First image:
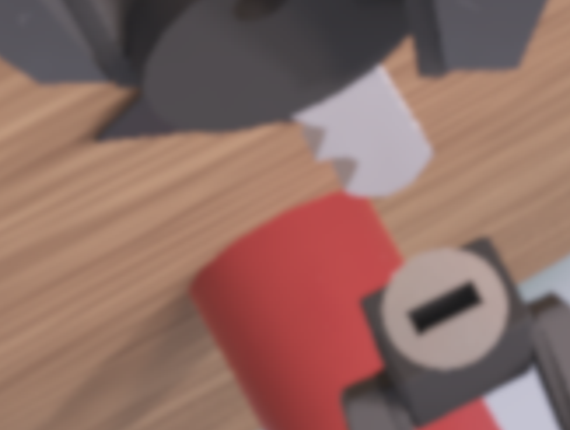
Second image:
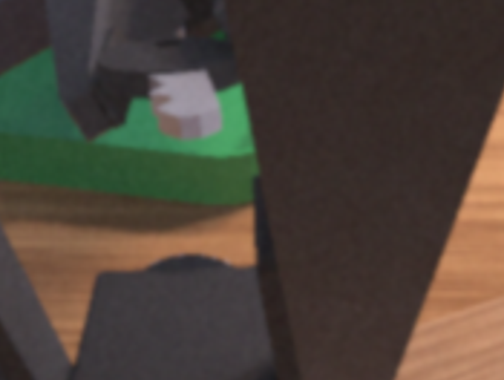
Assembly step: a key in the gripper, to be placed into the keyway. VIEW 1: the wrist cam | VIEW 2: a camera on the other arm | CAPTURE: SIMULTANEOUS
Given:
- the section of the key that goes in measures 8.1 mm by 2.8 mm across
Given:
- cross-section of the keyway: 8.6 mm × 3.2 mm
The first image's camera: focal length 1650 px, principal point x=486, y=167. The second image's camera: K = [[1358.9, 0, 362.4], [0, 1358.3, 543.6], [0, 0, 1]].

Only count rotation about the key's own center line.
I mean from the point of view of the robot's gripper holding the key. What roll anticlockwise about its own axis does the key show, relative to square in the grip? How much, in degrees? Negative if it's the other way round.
26
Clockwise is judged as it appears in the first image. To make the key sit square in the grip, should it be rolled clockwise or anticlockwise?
clockwise
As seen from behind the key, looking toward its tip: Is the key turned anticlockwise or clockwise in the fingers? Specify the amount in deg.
26° anticlockwise
